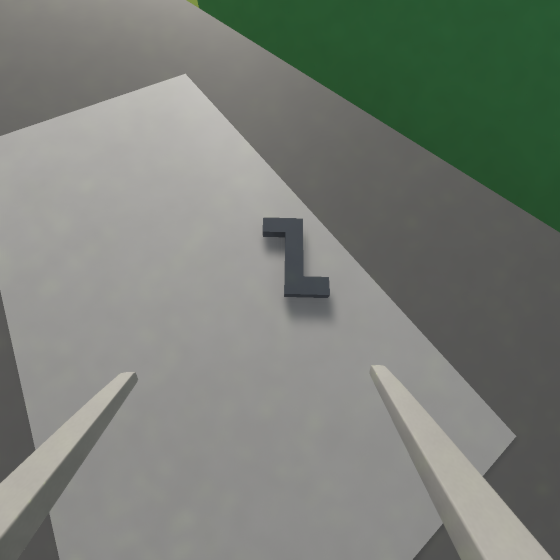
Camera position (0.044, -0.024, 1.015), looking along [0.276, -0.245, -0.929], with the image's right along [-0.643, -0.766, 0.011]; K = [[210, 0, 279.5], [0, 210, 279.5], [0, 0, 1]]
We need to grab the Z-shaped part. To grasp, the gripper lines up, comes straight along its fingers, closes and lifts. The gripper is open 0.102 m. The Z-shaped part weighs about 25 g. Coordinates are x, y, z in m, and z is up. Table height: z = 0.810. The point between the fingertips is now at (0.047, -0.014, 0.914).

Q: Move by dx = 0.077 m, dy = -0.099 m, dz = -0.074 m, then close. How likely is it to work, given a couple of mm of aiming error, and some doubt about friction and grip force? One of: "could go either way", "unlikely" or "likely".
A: unlikely
